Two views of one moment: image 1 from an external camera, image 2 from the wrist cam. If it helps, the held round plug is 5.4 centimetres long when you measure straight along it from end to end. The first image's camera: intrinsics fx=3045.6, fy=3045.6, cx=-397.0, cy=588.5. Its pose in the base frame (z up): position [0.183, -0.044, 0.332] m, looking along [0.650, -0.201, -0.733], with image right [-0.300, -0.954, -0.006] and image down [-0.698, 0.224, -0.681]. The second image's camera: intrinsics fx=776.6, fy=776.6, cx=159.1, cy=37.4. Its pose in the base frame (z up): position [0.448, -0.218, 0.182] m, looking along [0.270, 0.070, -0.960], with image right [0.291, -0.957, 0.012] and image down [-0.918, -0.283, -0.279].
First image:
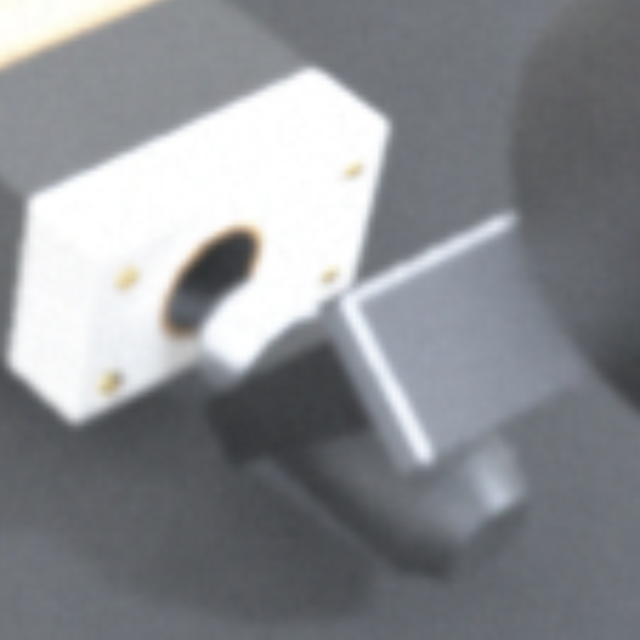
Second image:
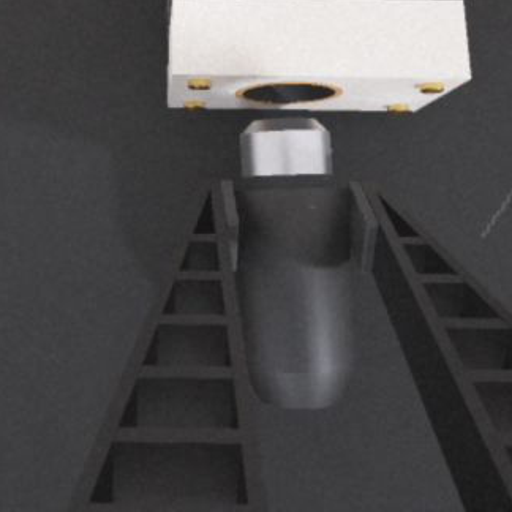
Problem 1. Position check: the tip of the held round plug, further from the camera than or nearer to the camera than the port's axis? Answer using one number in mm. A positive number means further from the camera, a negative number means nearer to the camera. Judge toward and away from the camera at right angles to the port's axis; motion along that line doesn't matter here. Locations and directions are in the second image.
3.2

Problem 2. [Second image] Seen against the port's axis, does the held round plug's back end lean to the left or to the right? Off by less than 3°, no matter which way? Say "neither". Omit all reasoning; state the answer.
neither

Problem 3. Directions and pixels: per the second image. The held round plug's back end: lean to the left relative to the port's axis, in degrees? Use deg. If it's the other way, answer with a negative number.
-1.4

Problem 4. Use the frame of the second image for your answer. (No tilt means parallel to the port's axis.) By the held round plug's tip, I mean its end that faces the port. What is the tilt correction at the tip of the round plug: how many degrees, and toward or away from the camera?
4.5° away from the camera

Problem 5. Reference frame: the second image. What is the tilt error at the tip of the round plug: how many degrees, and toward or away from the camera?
4.5° toward the camera

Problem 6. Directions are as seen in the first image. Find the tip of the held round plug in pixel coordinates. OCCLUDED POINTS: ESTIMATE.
(229, 316)

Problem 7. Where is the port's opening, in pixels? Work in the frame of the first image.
(212, 279)

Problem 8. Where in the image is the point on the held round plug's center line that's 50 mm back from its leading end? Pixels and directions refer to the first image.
(468, 524)

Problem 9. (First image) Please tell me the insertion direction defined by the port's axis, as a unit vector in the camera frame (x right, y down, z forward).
[-0.55, -0.61, 0.57]

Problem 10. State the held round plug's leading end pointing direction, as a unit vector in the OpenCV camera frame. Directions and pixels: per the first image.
[-0.58, -0.64, 0.50]

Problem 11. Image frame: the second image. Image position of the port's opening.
(288, 93)

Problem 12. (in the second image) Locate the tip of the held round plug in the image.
(283, 121)

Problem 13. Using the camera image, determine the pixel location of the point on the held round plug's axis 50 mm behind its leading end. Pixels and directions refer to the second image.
(298, 377)

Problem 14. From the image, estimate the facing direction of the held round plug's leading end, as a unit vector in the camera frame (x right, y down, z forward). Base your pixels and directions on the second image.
[-0.02, -0.98, 0.21]

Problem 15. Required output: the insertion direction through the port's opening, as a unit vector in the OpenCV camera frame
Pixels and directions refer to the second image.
[0.01, -0.96, 0.28]

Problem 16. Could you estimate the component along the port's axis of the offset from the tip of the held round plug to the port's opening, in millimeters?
5.2 mm

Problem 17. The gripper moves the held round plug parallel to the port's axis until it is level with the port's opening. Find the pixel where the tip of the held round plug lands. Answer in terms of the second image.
(282, 96)

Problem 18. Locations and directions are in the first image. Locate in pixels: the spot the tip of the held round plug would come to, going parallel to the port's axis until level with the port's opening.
(206, 297)
